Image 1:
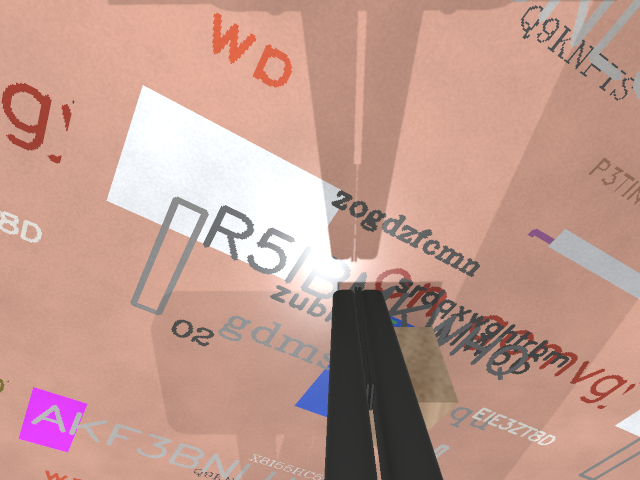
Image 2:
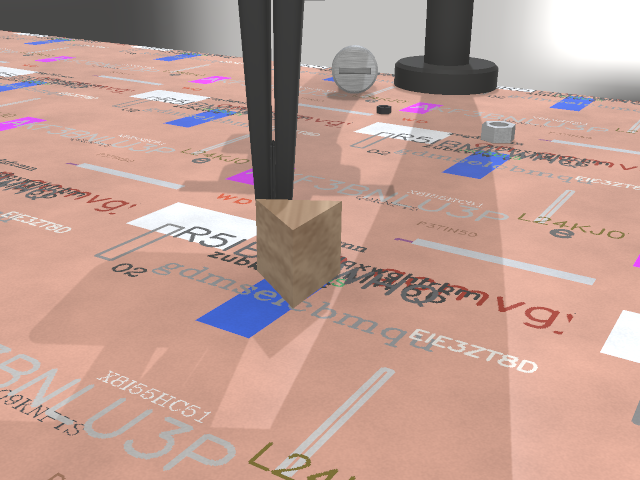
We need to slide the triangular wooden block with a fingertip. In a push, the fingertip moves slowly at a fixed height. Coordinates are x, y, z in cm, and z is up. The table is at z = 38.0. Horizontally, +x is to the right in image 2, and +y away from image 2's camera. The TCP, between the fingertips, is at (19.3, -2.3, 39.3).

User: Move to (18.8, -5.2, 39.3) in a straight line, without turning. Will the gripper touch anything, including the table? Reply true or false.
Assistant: true
